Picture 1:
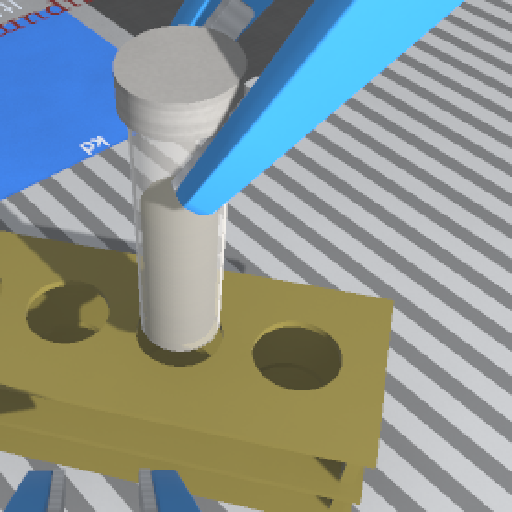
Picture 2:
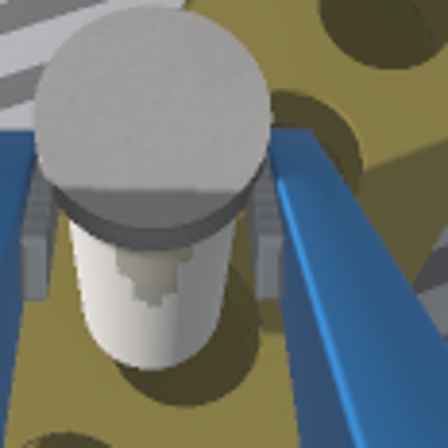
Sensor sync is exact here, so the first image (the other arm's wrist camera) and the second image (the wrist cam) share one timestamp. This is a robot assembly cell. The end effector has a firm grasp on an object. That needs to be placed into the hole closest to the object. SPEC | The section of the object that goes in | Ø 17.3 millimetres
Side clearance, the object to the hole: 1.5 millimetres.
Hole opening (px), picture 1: [179, 332]
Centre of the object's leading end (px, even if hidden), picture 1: [180, 323]
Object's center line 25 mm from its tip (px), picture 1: [180, 240]
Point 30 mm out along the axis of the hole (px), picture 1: [183, 234]
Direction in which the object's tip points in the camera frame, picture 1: [0.06, 0.56, 0.82]
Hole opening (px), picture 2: [184, 327]
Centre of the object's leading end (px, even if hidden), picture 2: [152, 301]
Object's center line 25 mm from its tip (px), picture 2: [152, 242]
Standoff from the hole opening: 8.5 mm
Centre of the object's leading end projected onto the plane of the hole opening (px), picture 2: [150, 315]
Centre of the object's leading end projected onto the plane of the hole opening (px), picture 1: [179, 347]

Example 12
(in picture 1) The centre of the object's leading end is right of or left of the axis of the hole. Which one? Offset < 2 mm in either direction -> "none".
none

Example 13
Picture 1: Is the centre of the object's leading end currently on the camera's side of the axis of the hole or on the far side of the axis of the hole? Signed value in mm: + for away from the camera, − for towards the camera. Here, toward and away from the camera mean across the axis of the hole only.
-4.7

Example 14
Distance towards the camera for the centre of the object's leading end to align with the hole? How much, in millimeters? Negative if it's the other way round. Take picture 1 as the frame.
-4.7

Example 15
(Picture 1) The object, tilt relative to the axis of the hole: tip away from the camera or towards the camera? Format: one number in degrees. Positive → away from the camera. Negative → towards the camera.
2

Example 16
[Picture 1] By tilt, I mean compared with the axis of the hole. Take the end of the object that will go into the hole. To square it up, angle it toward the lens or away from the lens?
Toward the lens

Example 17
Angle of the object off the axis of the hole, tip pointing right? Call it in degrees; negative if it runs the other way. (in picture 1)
2

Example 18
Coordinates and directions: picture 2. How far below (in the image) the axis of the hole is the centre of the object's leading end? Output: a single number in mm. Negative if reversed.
-1.5

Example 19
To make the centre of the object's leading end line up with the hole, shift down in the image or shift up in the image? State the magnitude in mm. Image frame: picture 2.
1.5 mm down
